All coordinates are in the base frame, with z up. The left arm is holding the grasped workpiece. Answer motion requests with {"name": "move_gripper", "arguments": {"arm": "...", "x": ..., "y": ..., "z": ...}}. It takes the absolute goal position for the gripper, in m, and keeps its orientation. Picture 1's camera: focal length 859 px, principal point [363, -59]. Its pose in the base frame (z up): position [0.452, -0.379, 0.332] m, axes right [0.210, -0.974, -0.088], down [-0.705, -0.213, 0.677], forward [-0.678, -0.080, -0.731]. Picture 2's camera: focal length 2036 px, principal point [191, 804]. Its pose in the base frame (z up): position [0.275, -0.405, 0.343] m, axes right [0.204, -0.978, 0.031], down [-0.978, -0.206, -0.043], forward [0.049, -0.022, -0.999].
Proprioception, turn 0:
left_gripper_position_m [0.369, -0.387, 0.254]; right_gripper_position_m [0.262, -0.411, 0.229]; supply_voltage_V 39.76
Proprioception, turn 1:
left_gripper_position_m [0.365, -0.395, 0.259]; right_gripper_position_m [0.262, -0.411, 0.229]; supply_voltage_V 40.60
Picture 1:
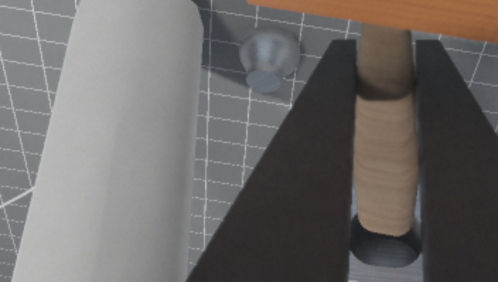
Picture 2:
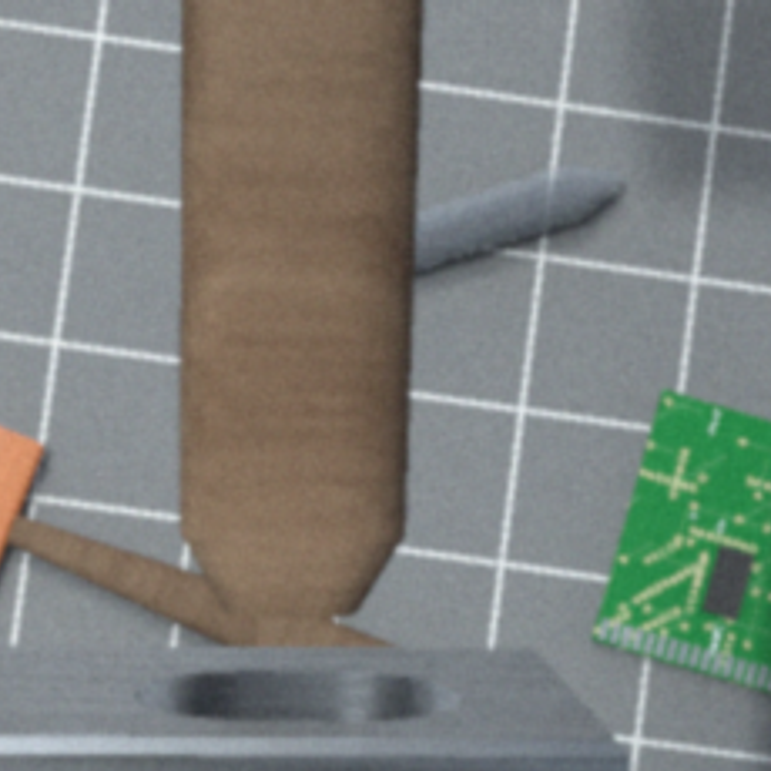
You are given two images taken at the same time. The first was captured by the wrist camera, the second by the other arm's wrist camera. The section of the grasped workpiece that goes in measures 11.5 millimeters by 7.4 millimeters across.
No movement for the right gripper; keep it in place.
{"name": "move_gripper", "arguments": {"arm": "right", "x": 0.262, "y": -0.411, "z": 0.229}}
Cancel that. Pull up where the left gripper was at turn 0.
[0.369, -0.387, 0.254]
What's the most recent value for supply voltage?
40.60 V
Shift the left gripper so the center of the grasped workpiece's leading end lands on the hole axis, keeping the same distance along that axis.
{"name": "move_gripper", "arguments": {"arm": "left", "x": 0.364, "y": -0.395, "z": 0.262}}
